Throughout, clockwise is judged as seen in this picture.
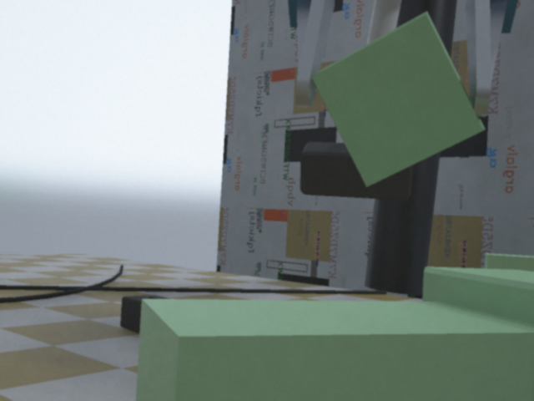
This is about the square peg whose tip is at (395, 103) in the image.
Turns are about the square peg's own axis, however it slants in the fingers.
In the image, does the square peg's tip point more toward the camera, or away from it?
Toward

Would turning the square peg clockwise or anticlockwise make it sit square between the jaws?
Clockwise
